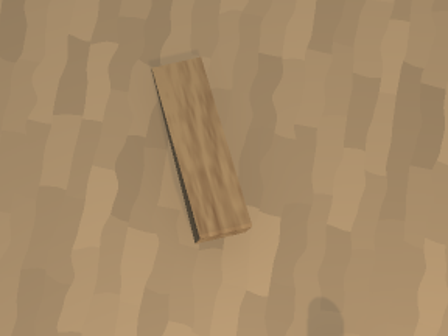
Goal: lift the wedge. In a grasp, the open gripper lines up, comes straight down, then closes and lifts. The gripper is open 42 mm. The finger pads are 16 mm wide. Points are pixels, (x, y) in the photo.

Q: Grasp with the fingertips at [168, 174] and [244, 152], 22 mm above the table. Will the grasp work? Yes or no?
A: No
